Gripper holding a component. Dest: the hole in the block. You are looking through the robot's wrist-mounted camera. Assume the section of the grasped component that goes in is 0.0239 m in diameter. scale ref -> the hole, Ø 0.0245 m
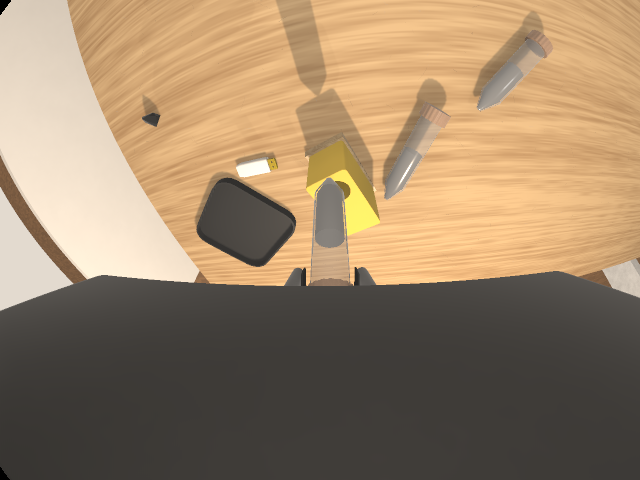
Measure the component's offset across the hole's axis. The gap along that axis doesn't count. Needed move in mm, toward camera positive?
-17 mm

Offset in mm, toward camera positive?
17 mm

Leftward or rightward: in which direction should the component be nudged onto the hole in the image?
Rightward

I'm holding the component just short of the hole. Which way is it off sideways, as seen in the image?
Left.

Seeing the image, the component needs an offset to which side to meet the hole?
The right
